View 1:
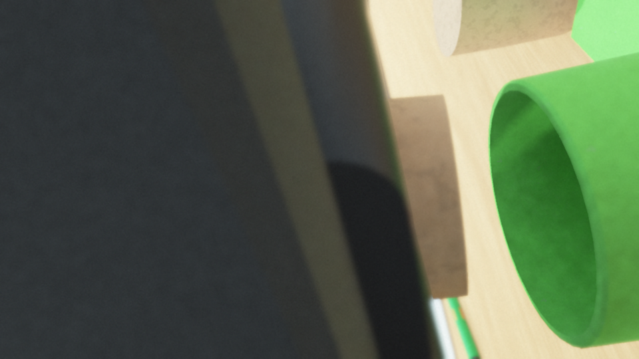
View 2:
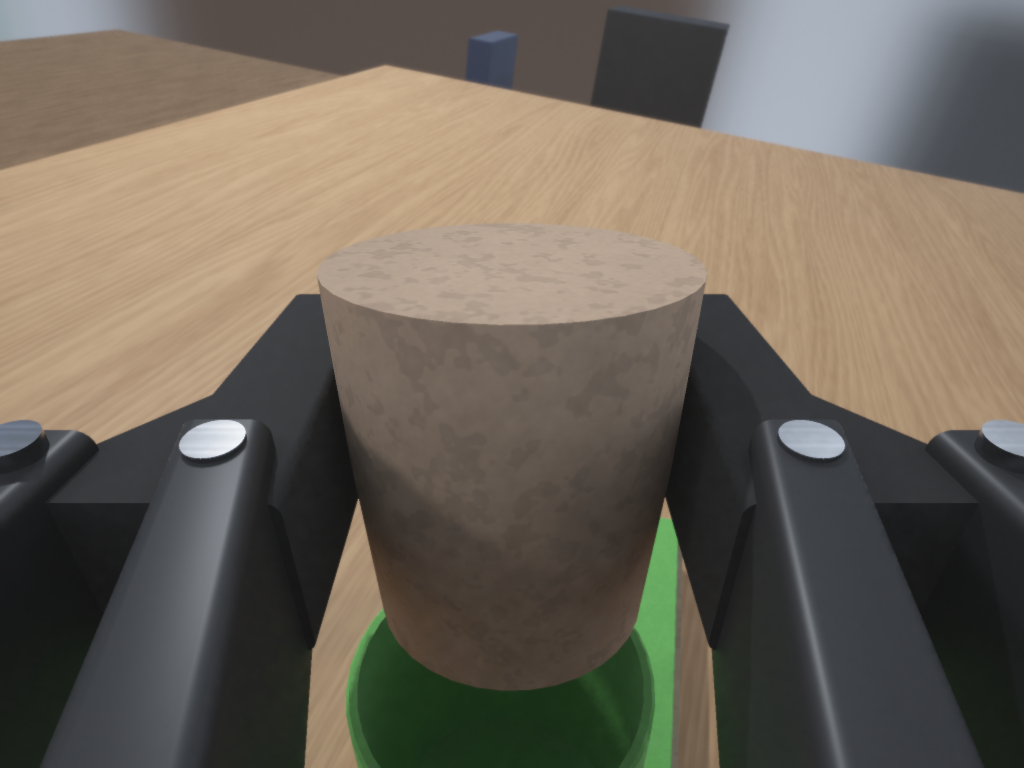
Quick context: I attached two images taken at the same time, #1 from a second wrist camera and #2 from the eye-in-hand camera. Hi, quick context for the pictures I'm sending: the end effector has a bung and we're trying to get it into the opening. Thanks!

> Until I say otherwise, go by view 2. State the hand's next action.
Swing the bung's rear end 8° toward the camera, pivoting on its leading end. Shift the bung 1 mm left and 5 mm toward the camera. Then guide it straight in.
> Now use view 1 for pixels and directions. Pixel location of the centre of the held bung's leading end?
(453, 193)
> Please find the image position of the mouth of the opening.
(529, 210)
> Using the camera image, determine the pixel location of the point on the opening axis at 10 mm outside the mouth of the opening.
(457, 223)
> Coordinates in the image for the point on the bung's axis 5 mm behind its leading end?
(419, 197)
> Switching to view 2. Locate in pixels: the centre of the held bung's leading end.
(511, 584)
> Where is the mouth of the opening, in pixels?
(500, 670)
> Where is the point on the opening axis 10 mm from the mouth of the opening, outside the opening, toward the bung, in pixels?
(500, 616)
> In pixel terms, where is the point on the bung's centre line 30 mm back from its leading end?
(512, 348)
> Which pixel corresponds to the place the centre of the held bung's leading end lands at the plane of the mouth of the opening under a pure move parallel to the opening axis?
(511, 632)
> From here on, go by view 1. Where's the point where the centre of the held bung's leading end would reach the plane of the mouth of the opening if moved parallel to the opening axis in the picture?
(515, 182)
